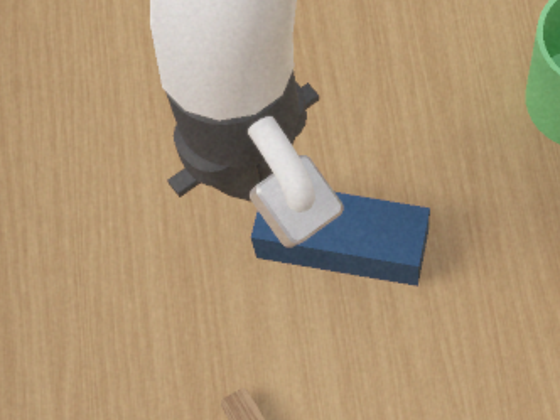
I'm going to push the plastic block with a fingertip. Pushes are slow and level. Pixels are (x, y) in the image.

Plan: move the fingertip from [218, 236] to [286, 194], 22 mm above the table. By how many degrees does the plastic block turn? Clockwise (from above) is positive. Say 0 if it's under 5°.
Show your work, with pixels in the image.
In the image, it goes mostly right.
The center of mass is at [341, 233].
The push's line passes above the center of mass.
Pushing right, above the center of mass, turns it clockwise.
Answer: 24
